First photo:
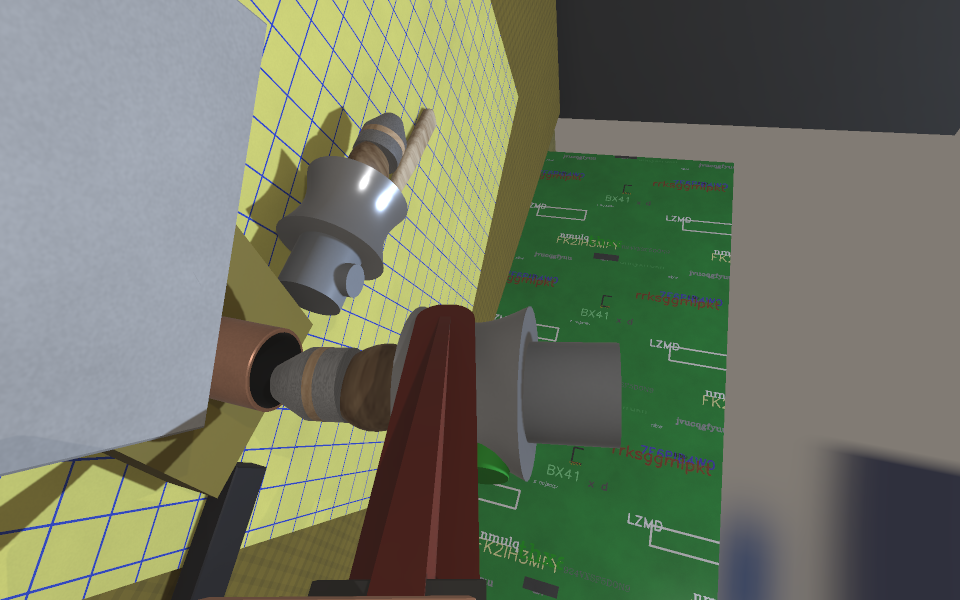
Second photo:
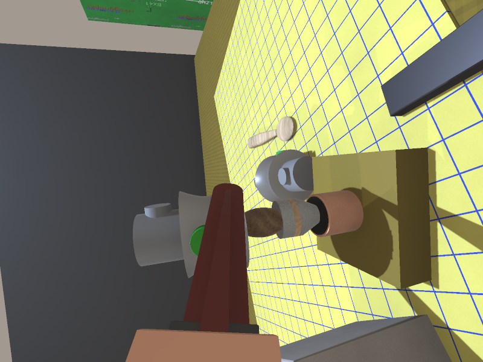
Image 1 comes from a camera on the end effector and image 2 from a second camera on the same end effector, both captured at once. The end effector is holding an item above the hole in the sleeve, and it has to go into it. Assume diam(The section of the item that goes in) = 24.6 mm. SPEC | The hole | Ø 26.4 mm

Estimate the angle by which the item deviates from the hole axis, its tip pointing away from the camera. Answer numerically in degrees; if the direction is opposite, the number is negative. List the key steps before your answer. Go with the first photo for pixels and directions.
Tip at [281, 382]
50 mm back along its center line: [419, 387]
If it were straight, that would be at [413, 412]
The difference has a component of 1.4 px away from the camera
At about 1.16 px/mm, that's 1.4 / 1.16 = 1.2 mm
Its tail end leans asin(1.2 / 50) = 1° that way, so its tip points toward the camera
Final answer: -1
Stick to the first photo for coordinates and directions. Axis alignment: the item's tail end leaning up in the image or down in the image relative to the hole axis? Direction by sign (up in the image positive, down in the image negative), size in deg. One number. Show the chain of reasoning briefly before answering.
Tip at [281, 382]
50 mm back along its center line: [419, 387]
If it were straight, that would be at [413, 412]
The difference has a component of 26.1 px up in the image
At about 3.22 px/mm, that's 26.1 / 3.22 = 8.1 mm
Its tail end leans asin(8.1 / 50) = 9° that way, so its tip points down in the image
Final answer: 9
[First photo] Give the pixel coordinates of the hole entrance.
[277, 370]
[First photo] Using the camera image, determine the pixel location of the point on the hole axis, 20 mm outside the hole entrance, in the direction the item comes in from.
[327, 381]
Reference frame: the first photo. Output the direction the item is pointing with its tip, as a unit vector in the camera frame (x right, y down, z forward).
[-0.97, 0.00, 0.22]
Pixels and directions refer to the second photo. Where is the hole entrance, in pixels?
[315, 215]
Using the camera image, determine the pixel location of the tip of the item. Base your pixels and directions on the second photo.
[315, 214]
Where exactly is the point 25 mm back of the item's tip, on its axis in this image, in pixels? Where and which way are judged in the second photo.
[279, 219]
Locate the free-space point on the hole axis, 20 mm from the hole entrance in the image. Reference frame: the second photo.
[289, 219]
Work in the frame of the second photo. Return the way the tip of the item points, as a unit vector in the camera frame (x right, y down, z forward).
[0.98, -0.12, 0.16]
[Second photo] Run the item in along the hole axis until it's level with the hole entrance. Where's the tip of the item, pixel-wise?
[318, 213]
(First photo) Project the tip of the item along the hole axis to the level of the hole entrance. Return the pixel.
[275, 380]
